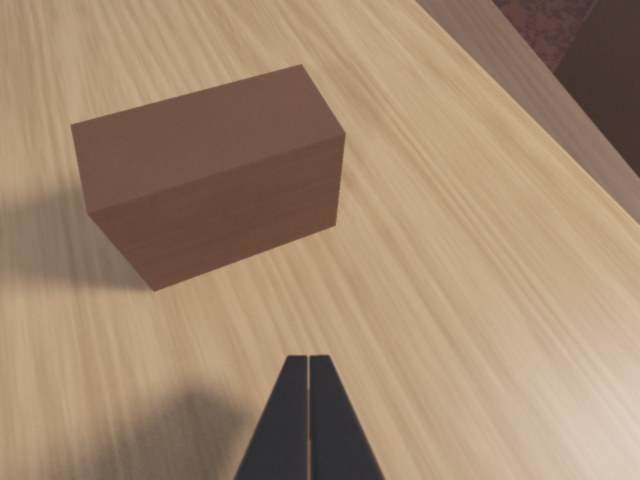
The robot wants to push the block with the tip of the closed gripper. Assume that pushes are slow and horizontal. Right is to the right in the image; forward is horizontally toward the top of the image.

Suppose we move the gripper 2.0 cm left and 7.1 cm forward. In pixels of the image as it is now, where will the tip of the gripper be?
(255, 170)

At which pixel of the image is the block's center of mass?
(224, 183)

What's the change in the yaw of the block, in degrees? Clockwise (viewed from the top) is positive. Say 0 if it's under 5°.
-27
